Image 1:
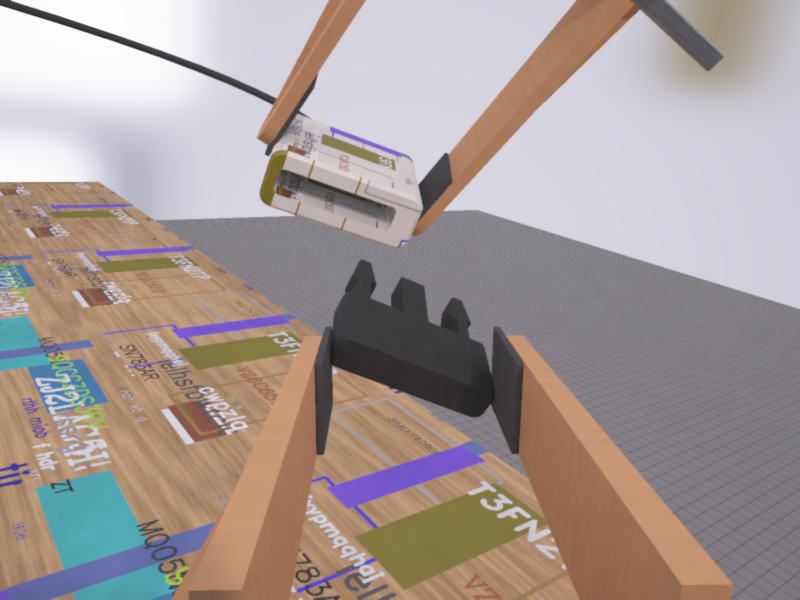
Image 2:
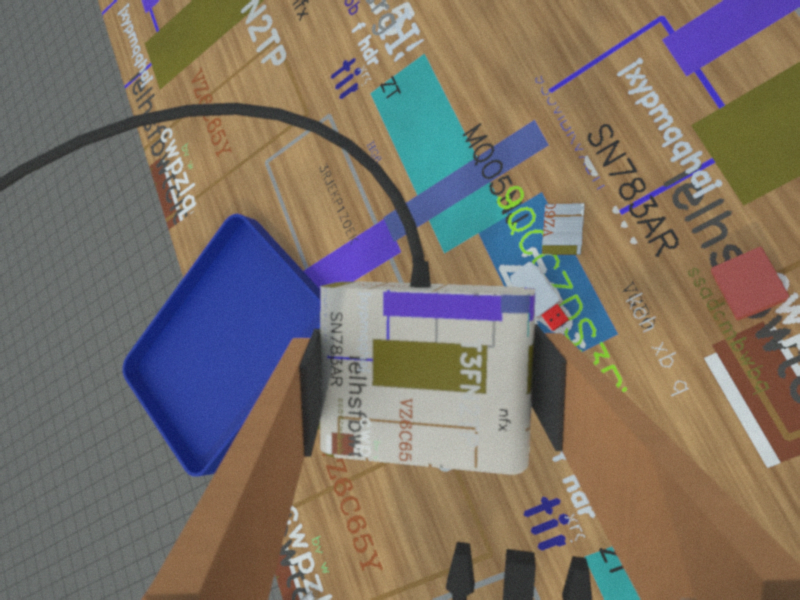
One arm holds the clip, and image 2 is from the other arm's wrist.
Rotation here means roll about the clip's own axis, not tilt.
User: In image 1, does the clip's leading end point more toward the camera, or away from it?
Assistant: away
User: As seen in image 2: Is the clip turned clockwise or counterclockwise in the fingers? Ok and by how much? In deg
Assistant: 25° counterclockwise
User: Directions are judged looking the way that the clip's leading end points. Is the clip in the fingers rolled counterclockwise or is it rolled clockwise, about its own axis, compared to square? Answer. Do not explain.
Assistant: clockwise
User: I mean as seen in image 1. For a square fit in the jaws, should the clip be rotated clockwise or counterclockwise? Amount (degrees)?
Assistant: 25° counterclockwise
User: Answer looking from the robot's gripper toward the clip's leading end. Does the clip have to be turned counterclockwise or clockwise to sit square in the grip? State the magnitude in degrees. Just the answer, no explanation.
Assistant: 25° counterclockwise
